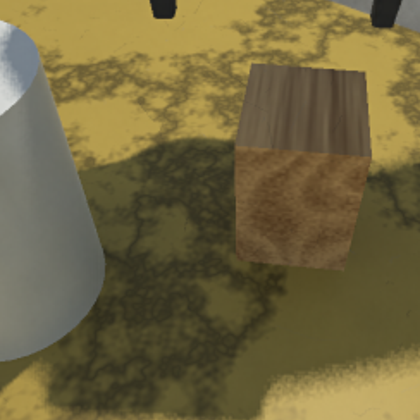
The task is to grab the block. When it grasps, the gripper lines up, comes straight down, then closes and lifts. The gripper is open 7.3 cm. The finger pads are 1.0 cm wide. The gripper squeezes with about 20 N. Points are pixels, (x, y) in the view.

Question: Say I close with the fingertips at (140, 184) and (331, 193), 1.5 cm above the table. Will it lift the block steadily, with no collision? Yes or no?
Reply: No
